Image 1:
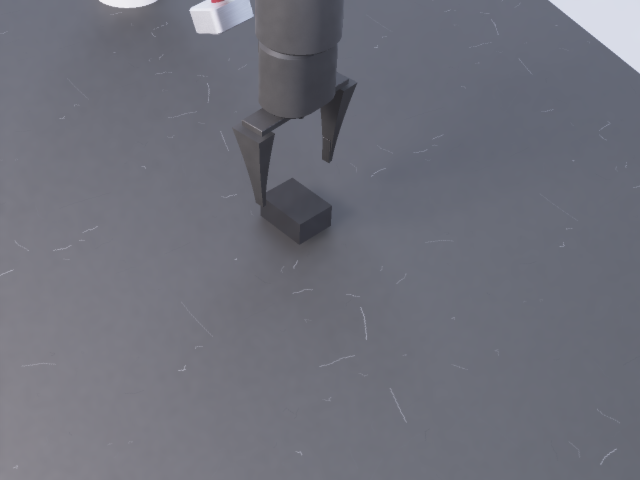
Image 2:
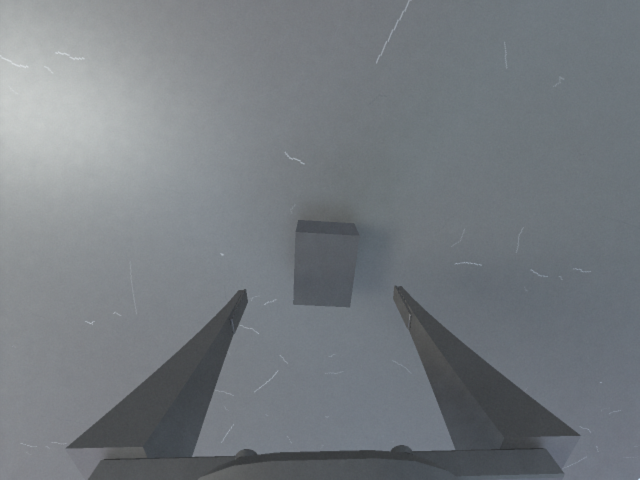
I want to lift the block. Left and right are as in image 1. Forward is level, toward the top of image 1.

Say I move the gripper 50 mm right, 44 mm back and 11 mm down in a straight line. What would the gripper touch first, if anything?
Nothing
